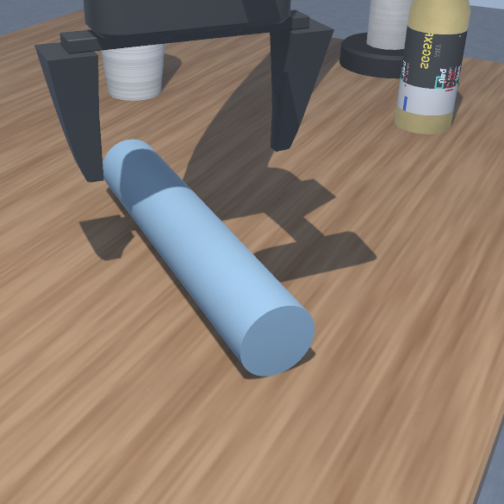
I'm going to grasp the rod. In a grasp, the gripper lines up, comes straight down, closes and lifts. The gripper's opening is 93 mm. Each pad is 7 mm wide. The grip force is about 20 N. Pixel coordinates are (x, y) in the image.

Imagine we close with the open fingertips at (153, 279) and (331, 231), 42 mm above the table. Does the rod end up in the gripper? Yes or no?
No
